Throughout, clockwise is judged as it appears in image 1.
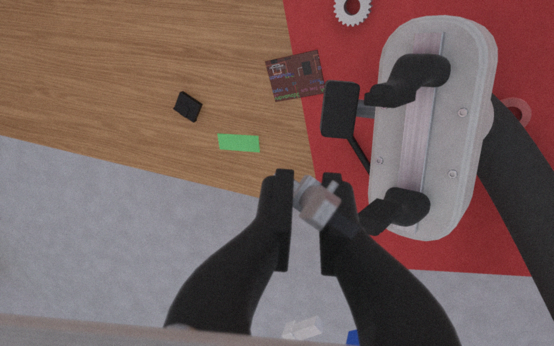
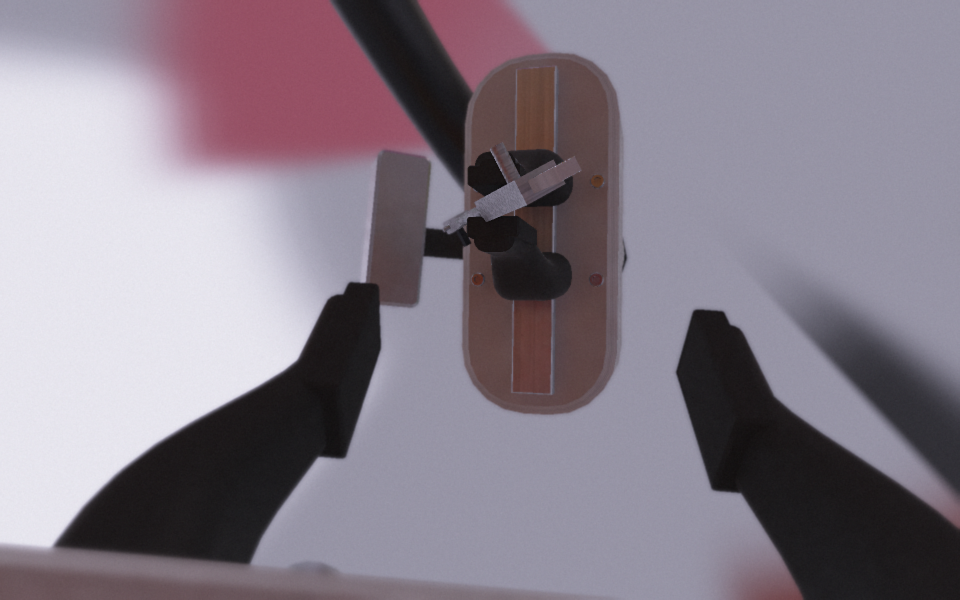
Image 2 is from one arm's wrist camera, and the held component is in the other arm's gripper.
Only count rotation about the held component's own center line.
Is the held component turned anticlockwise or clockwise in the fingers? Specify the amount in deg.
30° clockwise
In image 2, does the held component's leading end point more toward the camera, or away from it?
Toward
